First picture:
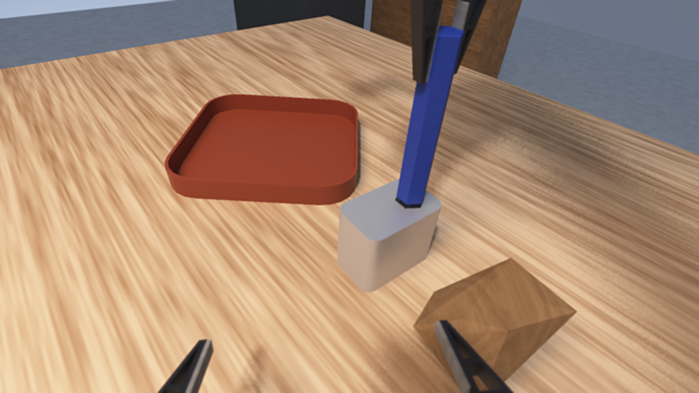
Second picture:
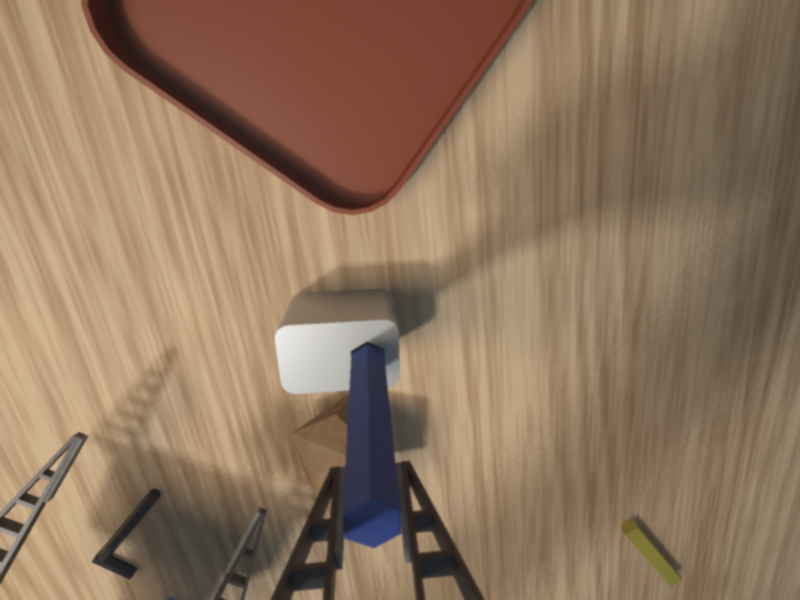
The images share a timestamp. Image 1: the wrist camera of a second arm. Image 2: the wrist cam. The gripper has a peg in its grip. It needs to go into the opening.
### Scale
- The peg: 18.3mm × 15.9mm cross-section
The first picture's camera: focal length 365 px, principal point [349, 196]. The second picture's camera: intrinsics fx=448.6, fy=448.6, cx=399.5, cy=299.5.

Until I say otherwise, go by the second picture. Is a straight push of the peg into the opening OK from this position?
Yes. It's lined up and straight, so slide it straight in.
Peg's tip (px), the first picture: [410, 196]
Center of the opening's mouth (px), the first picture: [409, 199]
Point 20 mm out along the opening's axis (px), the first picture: [415, 173]
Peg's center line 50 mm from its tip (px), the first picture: [425, 124]
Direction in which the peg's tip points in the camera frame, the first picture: [-0.05, 0.77, 0.64]
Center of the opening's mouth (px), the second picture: [368, 358]
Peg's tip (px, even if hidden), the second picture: [368, 361]
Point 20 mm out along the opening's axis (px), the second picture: [368, 379]
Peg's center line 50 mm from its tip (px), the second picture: [369, 423]
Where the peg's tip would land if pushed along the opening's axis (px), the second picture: [368, 359]
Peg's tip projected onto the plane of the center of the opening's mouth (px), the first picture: [409, 199]
